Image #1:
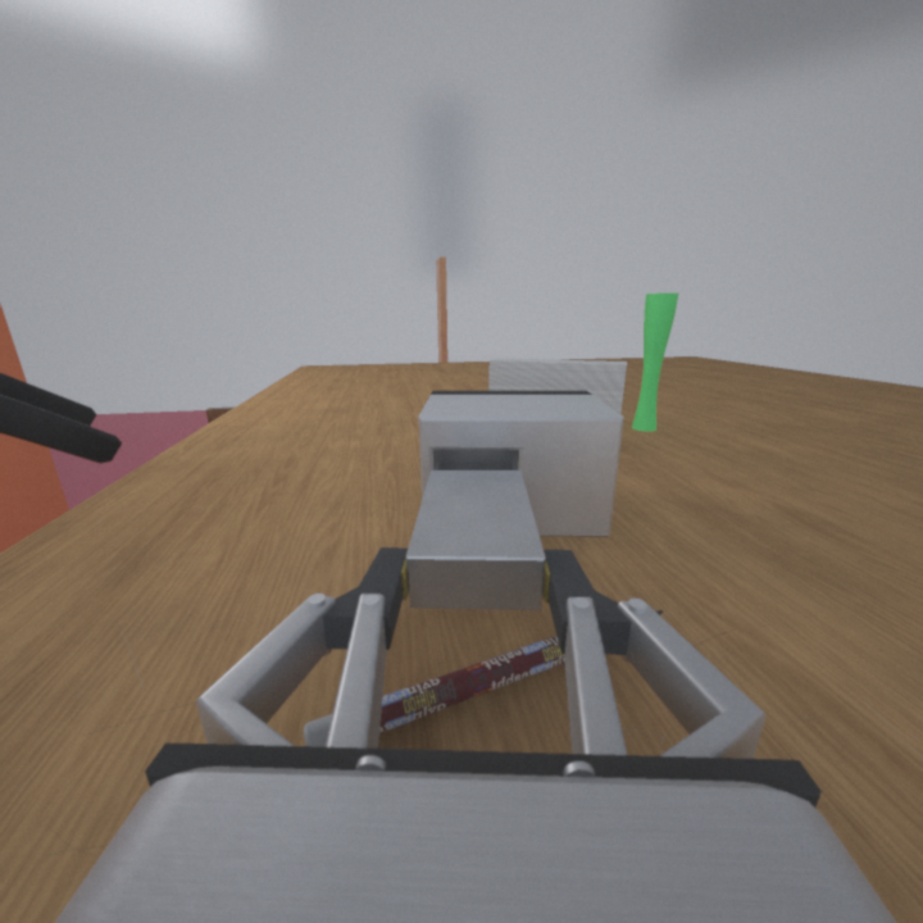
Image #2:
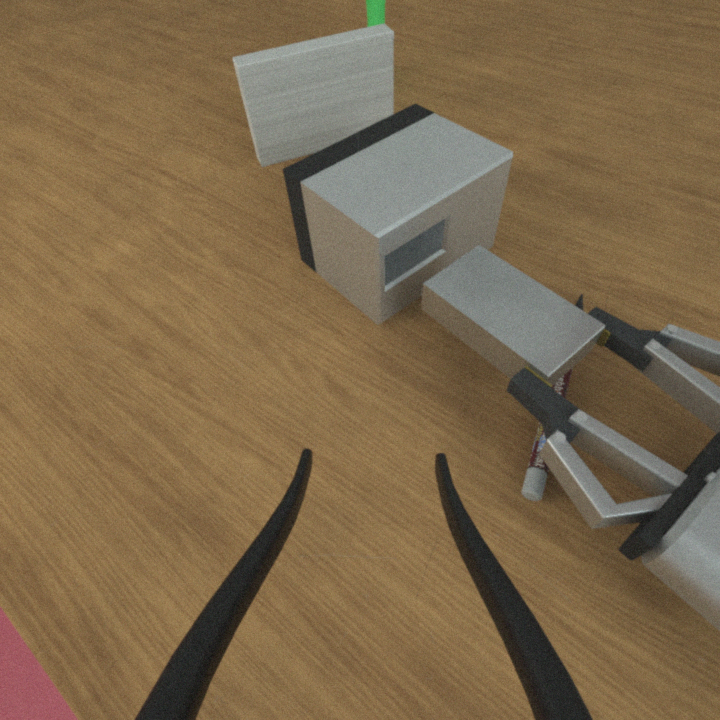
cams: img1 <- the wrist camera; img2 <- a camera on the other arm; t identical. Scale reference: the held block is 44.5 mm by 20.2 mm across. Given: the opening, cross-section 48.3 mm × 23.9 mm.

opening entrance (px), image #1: (475, 470)
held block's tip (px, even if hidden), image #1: (475, 488)
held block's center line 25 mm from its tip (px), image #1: (475, 510)
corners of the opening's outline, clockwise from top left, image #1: (432, 450), (519, 450), (518, 490), (433, 490)
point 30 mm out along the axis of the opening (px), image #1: (475, 491)
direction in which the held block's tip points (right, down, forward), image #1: [0.03, -0.33, 0.94]
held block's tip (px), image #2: (449, 276)
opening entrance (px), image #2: (417, 253)
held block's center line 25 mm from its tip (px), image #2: (483, 300)
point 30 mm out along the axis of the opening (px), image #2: (454, 279)
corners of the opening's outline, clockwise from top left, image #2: (386, 257), (447, 219), (444, 250), (387, 287)
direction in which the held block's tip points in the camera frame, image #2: [-0.64, -0.60, 0.48]
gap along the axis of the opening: 26.3 mm
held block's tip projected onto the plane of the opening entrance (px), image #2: (417, 253)
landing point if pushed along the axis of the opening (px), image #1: (475, 470)

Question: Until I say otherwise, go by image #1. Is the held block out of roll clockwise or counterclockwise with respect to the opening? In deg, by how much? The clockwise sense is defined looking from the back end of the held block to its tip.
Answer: 0 deg

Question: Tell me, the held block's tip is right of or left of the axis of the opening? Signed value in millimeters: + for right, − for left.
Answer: 0.0

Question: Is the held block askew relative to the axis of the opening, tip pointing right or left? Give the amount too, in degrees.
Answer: 0 deg
